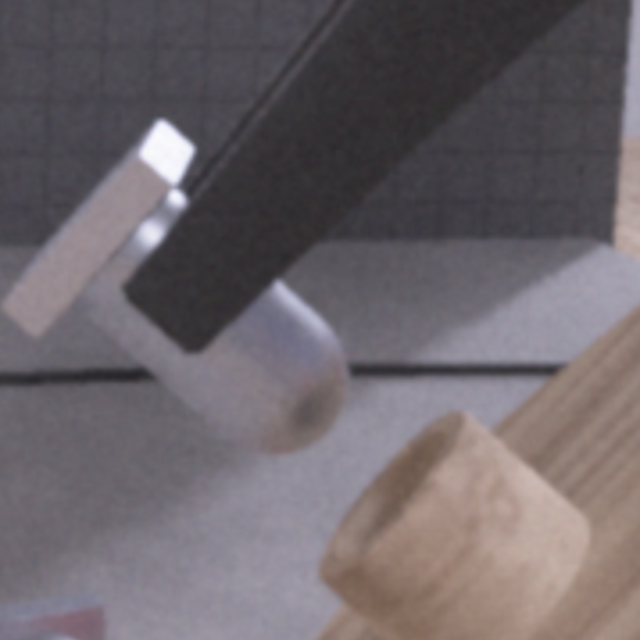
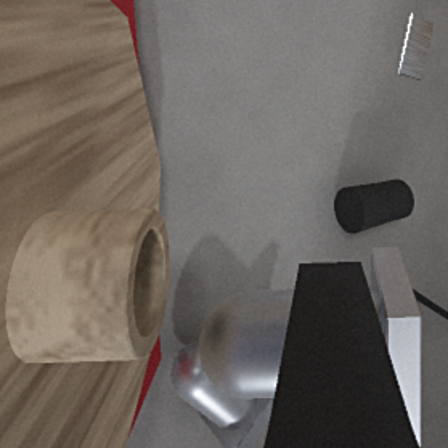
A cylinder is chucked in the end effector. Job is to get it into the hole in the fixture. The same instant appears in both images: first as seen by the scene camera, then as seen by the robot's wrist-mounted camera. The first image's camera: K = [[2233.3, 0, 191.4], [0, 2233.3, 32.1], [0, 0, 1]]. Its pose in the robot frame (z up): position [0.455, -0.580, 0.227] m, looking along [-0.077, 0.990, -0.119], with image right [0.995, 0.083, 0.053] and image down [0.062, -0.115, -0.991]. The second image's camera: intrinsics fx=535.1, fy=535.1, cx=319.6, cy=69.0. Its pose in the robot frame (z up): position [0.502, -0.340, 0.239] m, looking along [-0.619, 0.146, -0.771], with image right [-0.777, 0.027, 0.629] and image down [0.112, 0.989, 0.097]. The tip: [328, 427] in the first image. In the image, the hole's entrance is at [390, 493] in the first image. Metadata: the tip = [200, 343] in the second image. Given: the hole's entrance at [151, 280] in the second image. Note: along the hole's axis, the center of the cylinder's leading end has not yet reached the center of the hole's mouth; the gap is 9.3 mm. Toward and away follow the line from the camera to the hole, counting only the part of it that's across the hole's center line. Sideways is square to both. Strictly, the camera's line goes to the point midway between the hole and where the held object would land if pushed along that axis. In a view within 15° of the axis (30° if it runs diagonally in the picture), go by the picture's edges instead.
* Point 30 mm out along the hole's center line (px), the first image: [229, 350]
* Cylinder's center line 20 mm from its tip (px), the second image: [286, 341]
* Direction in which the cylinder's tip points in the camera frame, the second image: [-1.00, 0.03, -0.01]
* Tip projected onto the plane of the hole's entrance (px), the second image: [160, 345]
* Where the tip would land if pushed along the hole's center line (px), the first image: [375, 469]
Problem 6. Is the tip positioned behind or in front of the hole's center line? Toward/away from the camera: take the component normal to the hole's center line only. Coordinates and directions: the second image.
Behind
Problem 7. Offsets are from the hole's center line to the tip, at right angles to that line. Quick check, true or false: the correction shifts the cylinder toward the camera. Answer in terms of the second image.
True
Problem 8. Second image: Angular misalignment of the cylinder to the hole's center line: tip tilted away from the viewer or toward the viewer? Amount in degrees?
0.0°
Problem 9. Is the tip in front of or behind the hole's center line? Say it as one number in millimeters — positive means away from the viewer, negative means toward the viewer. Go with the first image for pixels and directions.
18.1
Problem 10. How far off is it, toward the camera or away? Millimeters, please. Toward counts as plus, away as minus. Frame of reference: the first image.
-18.1 mm
